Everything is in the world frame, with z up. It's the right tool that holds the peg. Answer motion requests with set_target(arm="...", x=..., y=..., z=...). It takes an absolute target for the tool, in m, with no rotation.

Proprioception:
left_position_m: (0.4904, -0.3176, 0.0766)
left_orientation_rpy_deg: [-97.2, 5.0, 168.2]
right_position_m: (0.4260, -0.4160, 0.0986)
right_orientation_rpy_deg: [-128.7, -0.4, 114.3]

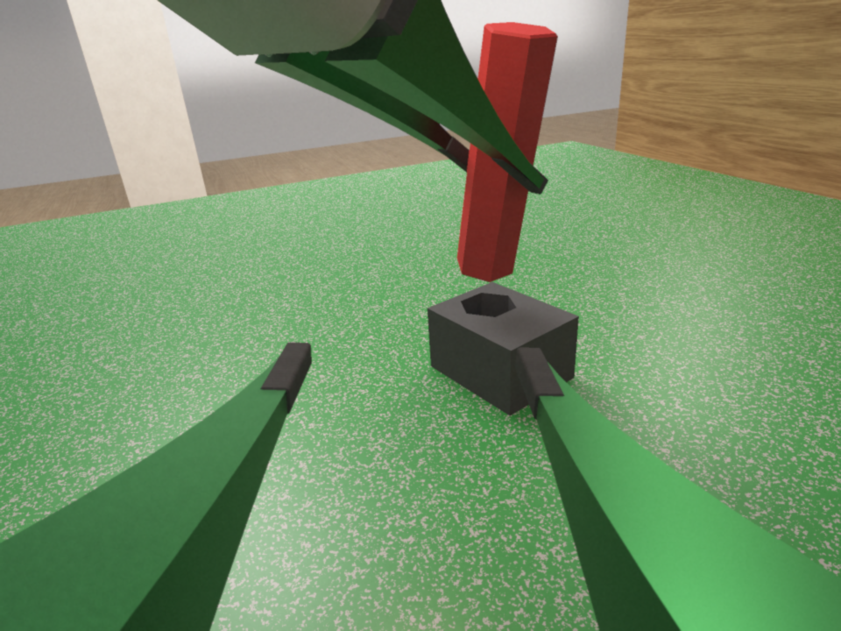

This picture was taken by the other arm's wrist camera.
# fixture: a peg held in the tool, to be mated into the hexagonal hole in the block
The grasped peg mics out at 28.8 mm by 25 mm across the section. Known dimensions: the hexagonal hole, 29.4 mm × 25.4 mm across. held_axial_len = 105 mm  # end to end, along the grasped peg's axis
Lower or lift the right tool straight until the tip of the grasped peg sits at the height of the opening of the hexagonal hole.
set_target(arm="right", x=0.4260, y=-0.4160, z=0.0777)

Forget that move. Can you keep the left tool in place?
set_target(arm="left", x=0.4904, y=-0.3176, z=0.0766)
